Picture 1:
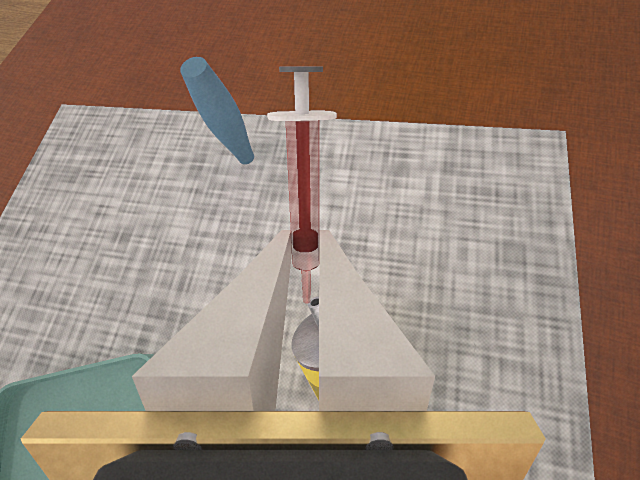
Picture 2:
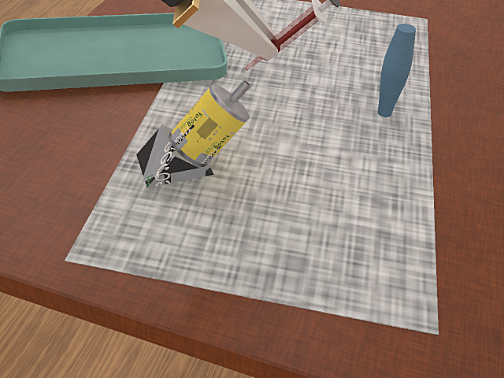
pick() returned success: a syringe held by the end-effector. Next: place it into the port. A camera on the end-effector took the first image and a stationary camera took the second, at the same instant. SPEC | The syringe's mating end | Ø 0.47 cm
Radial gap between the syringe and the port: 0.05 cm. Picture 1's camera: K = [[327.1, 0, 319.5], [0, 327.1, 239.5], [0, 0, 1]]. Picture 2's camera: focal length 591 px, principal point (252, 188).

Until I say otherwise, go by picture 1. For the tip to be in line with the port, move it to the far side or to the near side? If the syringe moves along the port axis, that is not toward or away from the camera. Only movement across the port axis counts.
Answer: far side

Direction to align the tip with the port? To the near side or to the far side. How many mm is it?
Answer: 9.0 mm to the far side

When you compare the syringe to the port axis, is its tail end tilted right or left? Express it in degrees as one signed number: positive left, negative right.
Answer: -18.4

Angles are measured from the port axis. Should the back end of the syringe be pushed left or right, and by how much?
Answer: Left, 18.4°
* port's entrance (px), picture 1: (315, 302)
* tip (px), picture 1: (306, 301)
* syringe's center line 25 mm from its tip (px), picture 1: (305, 257)
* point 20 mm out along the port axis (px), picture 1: (302, 272)
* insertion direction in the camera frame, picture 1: [0.33, 0.83, 0.46]
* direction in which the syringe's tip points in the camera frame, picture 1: [0.00, 0.88, 0.48]
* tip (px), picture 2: (246, 68)
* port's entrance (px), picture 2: (247, 83)
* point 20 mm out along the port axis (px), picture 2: (262, 66)
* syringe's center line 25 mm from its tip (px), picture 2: (266, 53)
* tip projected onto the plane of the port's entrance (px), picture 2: (239, 76)
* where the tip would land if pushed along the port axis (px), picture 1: (313, 315)
